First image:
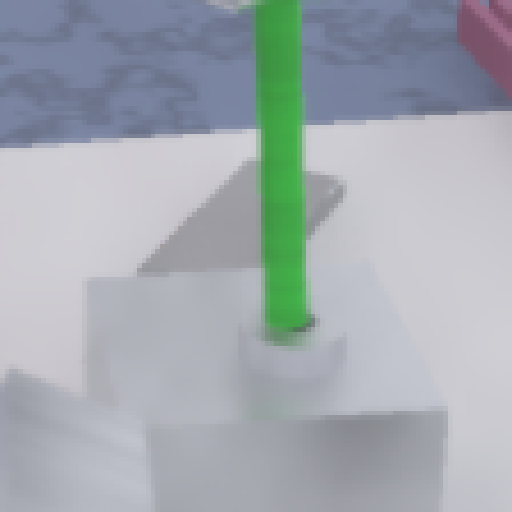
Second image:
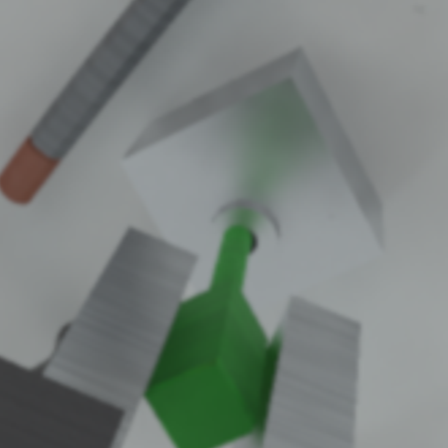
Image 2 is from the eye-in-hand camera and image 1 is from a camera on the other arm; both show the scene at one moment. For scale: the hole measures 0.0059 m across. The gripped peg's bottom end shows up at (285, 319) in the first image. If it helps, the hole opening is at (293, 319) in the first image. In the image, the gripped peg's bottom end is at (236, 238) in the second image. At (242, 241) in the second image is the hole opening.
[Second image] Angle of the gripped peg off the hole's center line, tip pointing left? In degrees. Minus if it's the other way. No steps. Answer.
+2

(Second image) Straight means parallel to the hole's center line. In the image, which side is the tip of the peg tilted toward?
Left

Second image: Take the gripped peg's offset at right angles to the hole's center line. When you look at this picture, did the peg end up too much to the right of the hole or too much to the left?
left

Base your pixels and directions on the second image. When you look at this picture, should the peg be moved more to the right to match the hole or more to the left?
right

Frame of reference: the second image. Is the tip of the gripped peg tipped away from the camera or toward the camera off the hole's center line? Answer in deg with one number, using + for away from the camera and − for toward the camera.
+5

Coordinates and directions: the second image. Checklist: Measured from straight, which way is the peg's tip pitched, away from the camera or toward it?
The tip is pitched 5° away from the camera.
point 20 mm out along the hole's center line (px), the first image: (300, 171)
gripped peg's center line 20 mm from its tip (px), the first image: (281, 165)
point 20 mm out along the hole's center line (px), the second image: (228, 285)
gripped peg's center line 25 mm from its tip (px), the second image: (227, 283)
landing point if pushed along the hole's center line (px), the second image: (237, 237)
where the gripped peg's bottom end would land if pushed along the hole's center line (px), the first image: (285, 322)

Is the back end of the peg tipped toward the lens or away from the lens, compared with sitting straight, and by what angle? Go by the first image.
Away from the lens, 4°
